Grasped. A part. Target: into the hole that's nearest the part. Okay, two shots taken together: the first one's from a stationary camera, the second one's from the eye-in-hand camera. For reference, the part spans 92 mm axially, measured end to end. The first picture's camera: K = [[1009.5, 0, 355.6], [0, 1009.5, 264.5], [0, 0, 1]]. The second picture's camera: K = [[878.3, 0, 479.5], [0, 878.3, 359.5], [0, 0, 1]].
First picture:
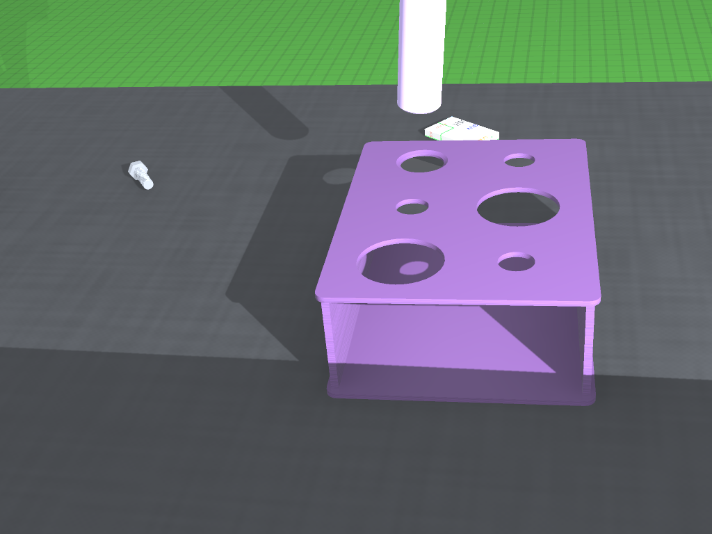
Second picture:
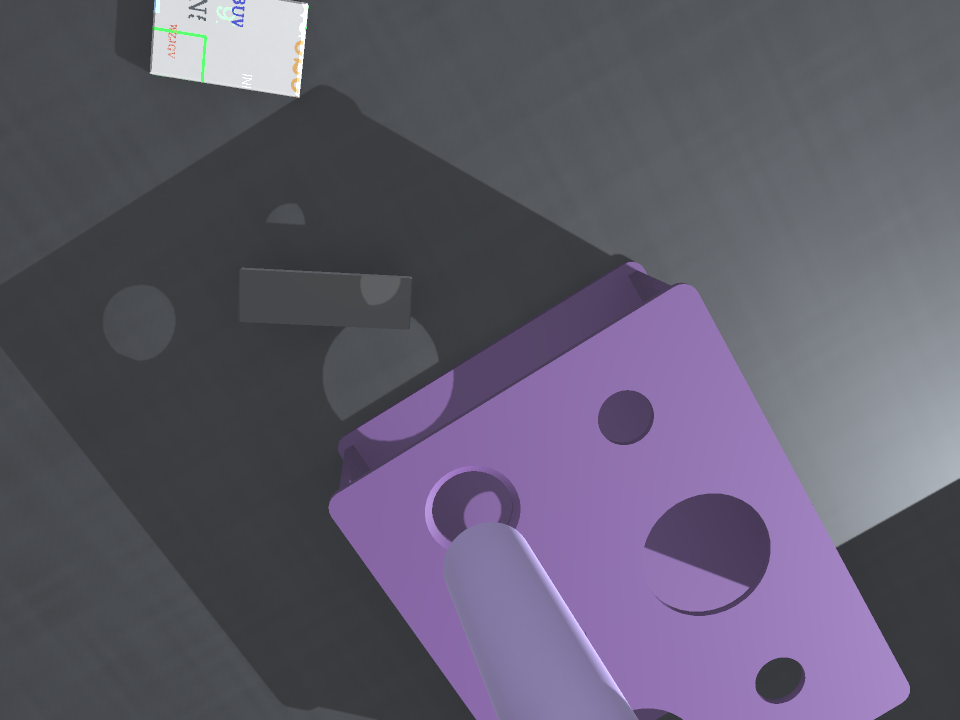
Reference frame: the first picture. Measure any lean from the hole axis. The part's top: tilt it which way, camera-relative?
Away from the camera.
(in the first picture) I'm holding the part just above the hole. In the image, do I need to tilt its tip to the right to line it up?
Yes
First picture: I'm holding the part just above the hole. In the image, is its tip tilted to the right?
No
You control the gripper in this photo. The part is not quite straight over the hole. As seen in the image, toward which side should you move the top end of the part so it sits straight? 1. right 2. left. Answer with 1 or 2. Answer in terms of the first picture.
2
